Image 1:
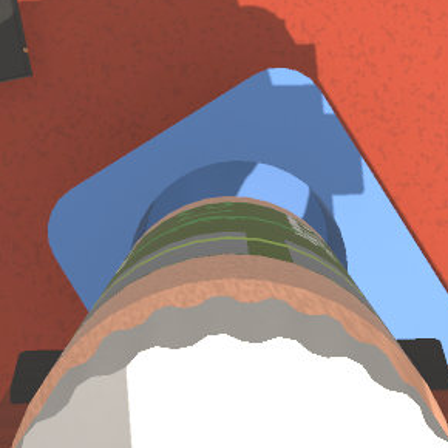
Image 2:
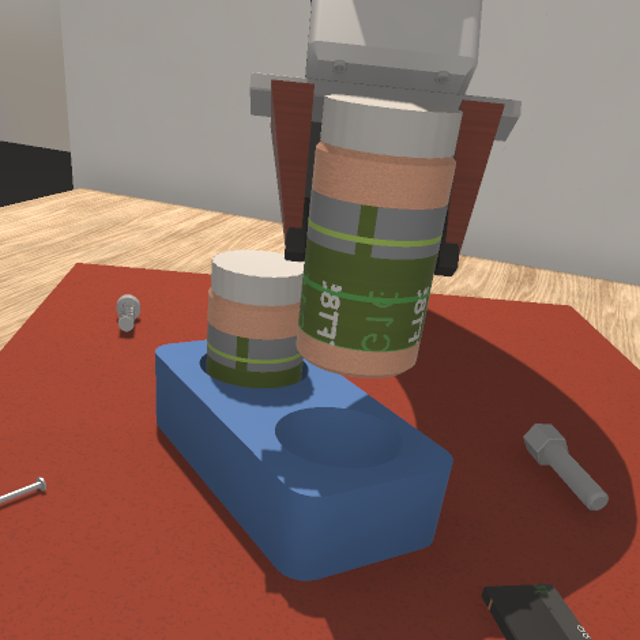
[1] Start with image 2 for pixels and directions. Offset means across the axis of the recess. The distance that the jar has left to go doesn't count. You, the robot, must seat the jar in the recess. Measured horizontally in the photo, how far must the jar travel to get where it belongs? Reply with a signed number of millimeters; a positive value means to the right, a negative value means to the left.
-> -1.8 mm
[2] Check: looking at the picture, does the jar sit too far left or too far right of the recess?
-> Too far right
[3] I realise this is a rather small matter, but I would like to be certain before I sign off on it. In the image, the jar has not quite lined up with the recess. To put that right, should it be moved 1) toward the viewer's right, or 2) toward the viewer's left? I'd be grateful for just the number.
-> 2
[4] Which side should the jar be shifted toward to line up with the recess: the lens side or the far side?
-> the lens side
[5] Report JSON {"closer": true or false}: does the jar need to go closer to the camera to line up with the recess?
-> {"closer": true}
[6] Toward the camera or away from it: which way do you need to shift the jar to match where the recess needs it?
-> Toward
